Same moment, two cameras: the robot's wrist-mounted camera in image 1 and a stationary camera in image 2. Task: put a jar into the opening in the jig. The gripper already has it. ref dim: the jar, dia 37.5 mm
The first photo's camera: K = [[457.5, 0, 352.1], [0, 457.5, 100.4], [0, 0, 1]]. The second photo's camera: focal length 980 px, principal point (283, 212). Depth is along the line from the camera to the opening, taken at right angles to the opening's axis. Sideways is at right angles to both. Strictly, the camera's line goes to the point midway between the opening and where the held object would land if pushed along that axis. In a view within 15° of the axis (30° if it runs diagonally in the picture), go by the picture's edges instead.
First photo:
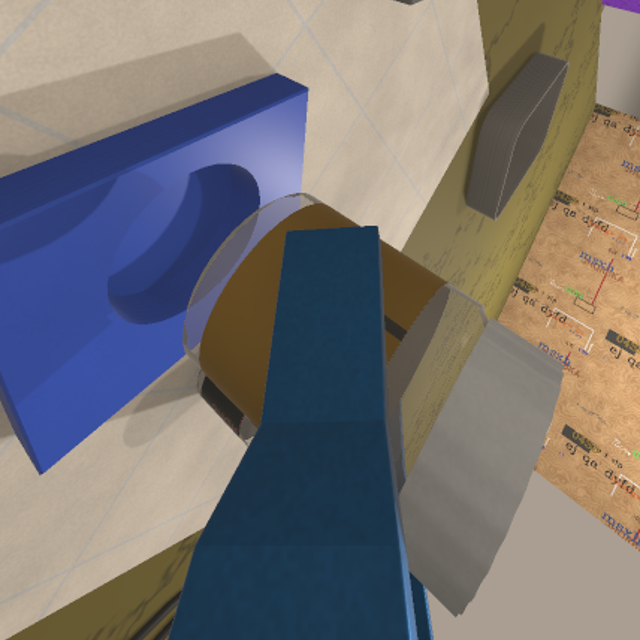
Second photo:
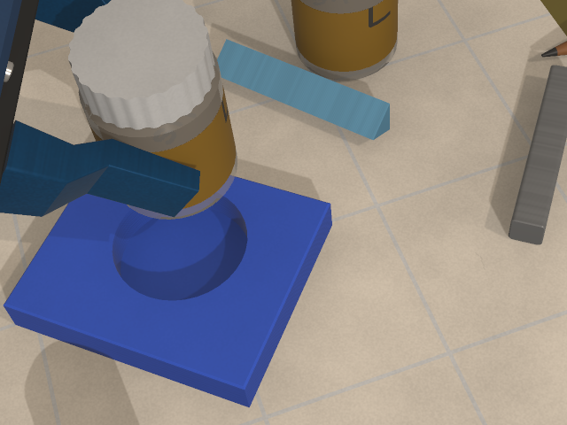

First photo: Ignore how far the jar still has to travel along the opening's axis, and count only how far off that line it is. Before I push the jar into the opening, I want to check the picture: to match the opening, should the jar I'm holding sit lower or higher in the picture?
lower
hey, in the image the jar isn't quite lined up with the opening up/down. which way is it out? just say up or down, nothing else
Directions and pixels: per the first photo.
up
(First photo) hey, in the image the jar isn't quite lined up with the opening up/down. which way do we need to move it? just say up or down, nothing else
down
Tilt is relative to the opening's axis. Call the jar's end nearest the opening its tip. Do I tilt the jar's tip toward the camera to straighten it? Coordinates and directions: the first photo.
No.
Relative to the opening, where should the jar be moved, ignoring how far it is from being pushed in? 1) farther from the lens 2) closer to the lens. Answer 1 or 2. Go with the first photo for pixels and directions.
1
